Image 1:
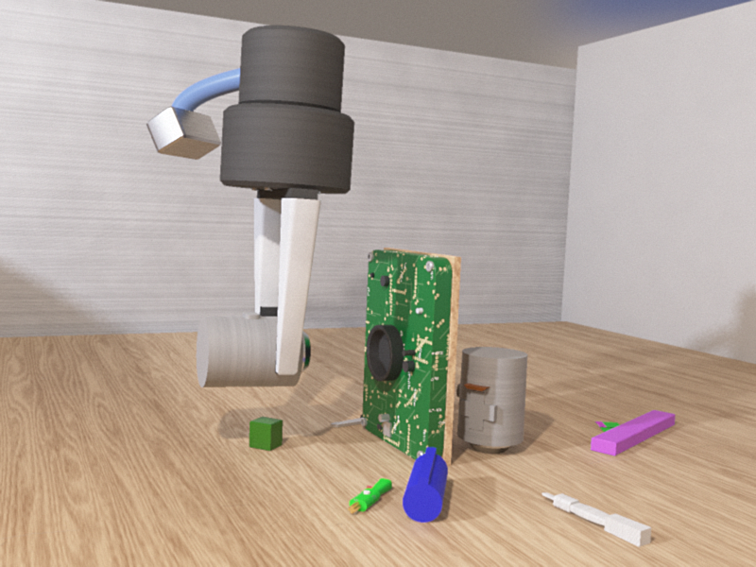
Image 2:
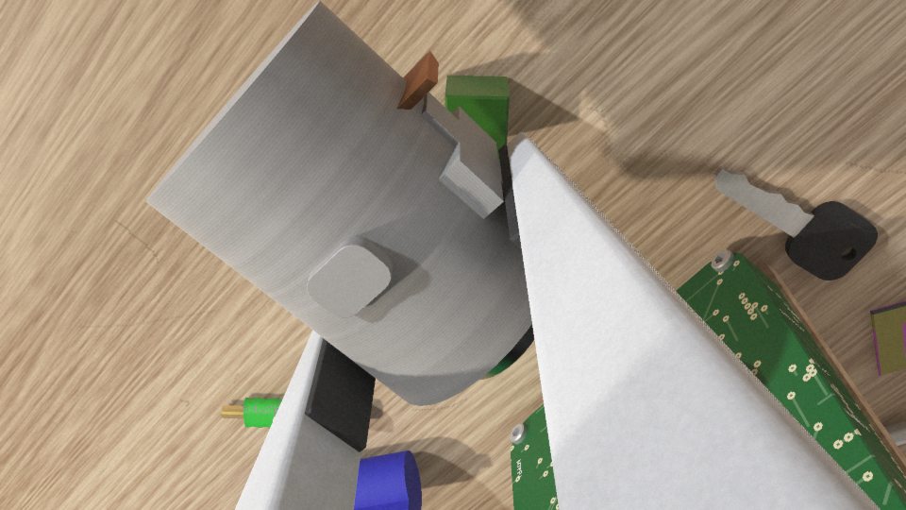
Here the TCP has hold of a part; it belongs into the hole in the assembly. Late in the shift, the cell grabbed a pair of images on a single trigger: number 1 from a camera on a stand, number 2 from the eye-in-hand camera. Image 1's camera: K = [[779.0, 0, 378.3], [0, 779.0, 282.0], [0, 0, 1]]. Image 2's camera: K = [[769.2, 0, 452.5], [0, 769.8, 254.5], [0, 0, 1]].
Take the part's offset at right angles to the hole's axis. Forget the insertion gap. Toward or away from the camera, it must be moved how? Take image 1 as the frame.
Toward the camera
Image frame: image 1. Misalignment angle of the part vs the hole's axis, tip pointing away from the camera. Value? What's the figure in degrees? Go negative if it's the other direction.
-4
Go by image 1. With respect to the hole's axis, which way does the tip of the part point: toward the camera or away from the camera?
toward
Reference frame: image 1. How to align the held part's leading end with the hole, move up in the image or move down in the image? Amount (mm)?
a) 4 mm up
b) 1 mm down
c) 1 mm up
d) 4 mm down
d
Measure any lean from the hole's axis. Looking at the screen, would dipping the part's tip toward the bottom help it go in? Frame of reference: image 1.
No
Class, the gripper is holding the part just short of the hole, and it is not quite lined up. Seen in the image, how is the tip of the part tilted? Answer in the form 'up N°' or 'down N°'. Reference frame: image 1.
down 3°
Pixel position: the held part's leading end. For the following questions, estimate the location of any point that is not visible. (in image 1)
(305, 351)
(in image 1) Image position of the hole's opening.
(378, 353)
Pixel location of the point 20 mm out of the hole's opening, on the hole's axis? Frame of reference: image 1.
(351, 354)
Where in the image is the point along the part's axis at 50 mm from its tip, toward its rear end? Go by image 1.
(229, 351)
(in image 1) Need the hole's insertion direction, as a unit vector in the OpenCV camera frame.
[0.89, 0.00, 0.45]
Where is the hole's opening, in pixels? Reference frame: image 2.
(649, 466)
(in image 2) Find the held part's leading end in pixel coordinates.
(505, 331)
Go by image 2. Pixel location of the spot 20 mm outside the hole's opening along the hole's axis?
(585, 420)
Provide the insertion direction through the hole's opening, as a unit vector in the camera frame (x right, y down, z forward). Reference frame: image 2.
[0.76, 0.57, 0.30]
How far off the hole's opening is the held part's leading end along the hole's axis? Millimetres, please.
50 mm
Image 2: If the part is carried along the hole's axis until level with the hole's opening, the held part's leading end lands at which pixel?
(675, 455)
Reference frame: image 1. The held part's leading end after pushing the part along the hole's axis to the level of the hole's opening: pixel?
(373, 348)
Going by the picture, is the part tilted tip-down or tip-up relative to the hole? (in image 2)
tip-down
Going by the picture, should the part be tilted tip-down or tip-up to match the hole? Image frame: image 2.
tip-up
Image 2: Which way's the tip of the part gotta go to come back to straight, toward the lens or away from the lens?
Toward
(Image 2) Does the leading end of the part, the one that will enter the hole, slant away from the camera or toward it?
away
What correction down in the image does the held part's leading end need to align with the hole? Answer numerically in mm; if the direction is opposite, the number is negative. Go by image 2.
+5
